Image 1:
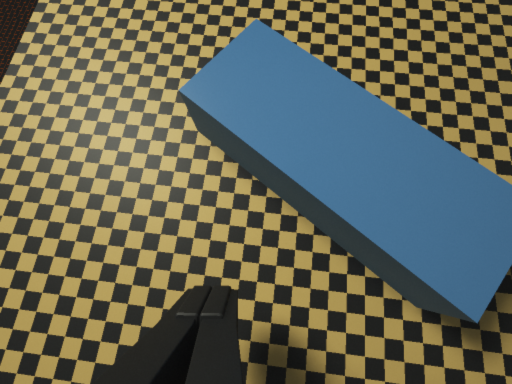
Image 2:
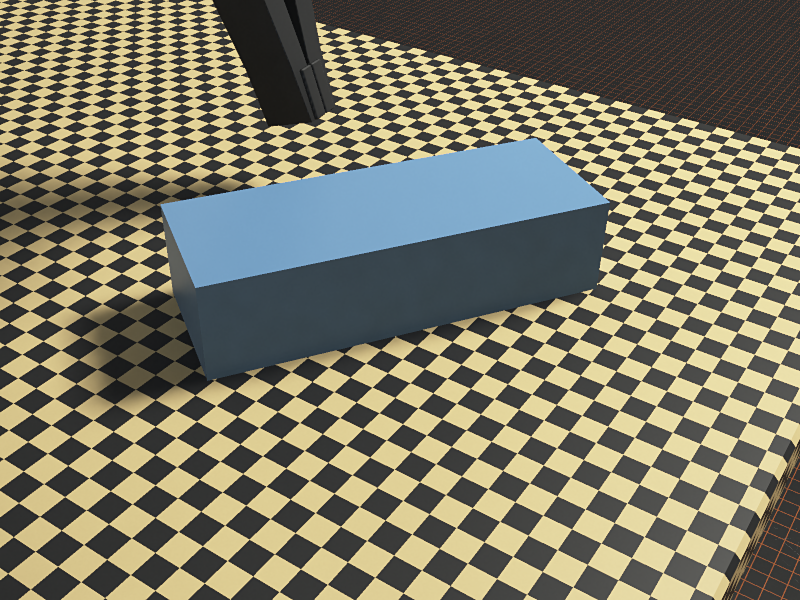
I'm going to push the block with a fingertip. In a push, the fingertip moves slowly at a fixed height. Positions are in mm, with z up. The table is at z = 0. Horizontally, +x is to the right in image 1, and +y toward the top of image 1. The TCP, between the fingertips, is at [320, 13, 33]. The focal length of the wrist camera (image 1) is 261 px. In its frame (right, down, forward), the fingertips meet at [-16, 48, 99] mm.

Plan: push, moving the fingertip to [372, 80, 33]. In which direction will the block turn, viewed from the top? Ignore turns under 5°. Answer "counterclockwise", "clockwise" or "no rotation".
no rotation

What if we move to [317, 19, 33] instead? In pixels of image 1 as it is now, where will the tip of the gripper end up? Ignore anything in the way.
[207, 303]

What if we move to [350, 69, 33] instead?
[286, 180]

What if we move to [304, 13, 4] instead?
[191, 307]
